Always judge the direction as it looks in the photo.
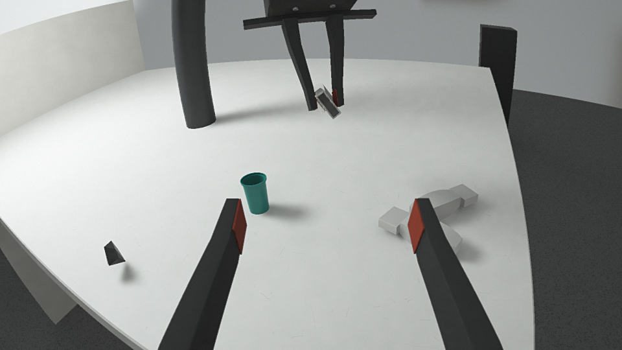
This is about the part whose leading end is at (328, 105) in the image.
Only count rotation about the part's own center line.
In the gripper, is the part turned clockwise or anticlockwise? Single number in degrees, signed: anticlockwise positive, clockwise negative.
32
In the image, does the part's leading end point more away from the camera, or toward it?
toward
